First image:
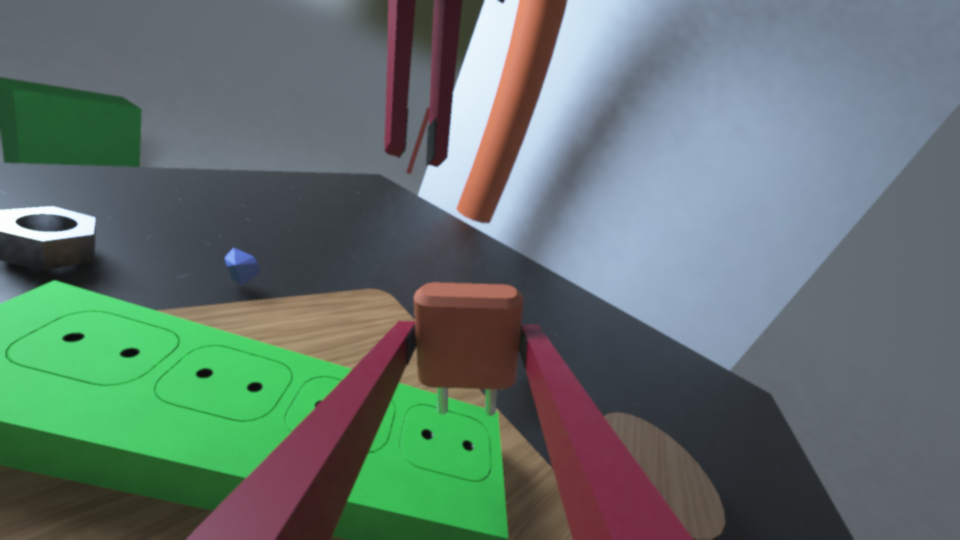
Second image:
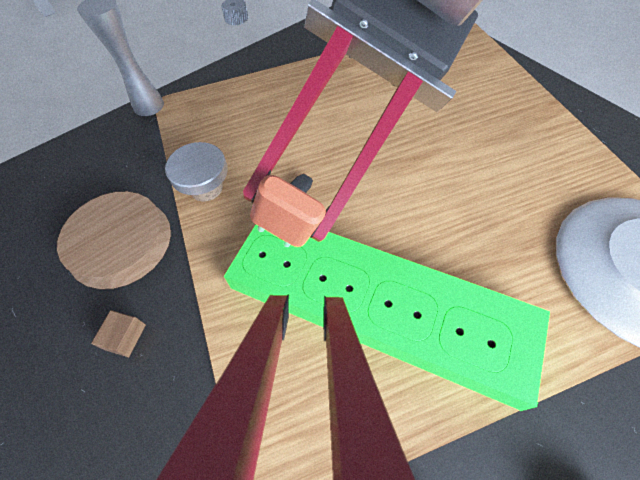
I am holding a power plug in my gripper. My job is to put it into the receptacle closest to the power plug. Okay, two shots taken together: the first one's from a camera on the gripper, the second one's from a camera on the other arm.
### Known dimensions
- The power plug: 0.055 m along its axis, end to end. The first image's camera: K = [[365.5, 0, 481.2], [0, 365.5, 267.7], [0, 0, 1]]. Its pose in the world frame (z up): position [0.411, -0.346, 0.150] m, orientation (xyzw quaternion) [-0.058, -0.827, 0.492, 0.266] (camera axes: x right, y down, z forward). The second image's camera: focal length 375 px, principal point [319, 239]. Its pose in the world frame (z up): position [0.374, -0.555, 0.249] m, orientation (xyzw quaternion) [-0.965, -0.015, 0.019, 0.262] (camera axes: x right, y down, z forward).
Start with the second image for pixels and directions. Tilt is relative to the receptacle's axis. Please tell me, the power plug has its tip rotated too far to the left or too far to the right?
Too far to the left.

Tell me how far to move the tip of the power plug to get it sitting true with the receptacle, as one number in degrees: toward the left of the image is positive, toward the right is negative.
-15°

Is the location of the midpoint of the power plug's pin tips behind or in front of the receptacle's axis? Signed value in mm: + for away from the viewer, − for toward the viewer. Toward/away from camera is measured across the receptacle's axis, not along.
3.6

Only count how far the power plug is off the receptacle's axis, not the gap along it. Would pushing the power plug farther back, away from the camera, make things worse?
Yes

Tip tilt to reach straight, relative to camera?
14° toward the camera.

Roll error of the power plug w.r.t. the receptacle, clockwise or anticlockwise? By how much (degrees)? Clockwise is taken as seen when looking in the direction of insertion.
1 degree clockwise
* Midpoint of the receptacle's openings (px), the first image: [447, 439]
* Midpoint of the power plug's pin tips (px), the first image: [466, 412]
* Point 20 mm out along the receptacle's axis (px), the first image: [464, 407]
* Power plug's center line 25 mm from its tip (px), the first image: [467, 362]
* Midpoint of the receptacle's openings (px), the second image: [274, 259]
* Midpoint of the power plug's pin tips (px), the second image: [273, 236]
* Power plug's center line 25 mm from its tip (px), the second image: [281, 221]
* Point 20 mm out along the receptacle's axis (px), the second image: [270, 245]
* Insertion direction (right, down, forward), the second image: [0.03, 0.51, 0.86]
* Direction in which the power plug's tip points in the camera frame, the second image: [-0.29, 0.36, 0.89]
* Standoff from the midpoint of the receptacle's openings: 23.0 mm
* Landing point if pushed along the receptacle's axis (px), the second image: [278, 253]
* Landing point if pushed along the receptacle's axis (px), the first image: [446, 449]

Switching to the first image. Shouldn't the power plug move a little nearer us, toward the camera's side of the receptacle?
No
